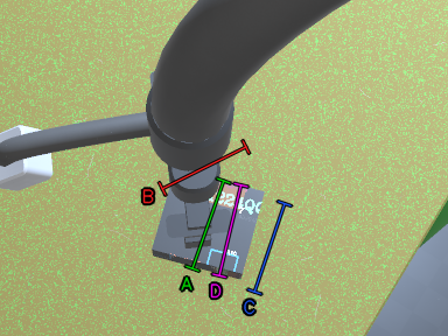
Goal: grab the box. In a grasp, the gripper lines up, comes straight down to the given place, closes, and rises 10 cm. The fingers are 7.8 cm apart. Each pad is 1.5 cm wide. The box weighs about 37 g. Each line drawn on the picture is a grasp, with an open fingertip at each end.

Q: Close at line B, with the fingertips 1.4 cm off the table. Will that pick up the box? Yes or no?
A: No
